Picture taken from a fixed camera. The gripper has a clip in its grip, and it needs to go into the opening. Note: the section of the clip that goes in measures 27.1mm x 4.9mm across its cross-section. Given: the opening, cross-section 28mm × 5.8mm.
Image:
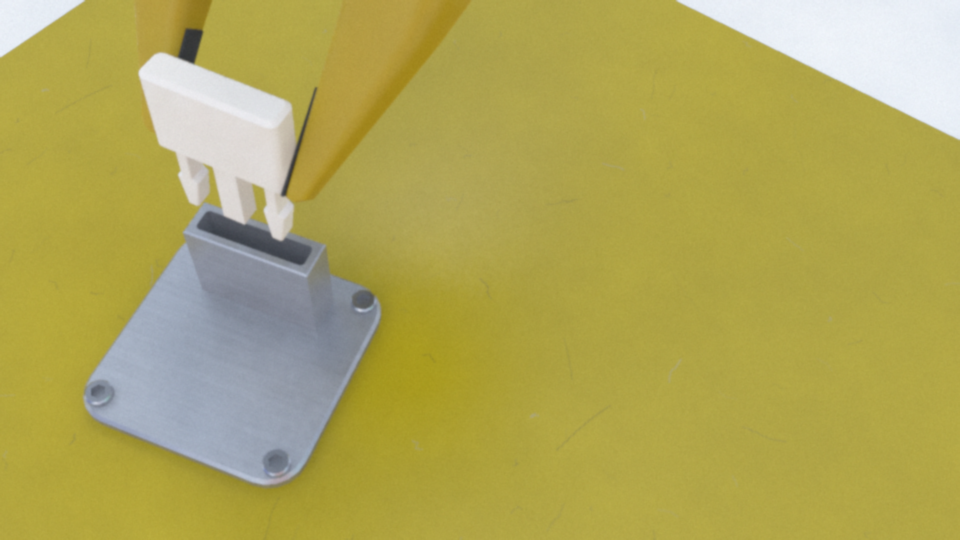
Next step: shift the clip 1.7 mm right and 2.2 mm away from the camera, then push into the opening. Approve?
Not yet. That move goes the wrong way. Twist the clip 3.0 degrees counterclockwise, as seen from its top. Move the clip 1.7 mm right and 2.2 mm toward the camera. Then slide it straight in.
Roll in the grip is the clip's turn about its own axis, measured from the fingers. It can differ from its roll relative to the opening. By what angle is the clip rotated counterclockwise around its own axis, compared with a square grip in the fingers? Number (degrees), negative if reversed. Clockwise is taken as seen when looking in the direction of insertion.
5.1
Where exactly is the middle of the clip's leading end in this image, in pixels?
[240, 213]
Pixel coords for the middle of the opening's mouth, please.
[254, 237]
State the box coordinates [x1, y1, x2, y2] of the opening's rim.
[194, 209, 314, 266]
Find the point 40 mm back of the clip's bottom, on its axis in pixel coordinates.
[214, 87]
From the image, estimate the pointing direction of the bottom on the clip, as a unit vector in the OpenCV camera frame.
[-0.08, 0.57, 0.82]
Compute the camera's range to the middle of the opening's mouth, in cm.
23.2 cm
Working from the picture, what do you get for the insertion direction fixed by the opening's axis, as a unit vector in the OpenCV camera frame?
[-0.05, 0.56, 0.83]
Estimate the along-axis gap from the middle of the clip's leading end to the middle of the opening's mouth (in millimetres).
7.1 mm
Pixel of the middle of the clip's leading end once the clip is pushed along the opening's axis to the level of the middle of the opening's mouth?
[245, 232]
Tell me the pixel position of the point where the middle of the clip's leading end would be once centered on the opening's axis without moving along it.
[249, 219]
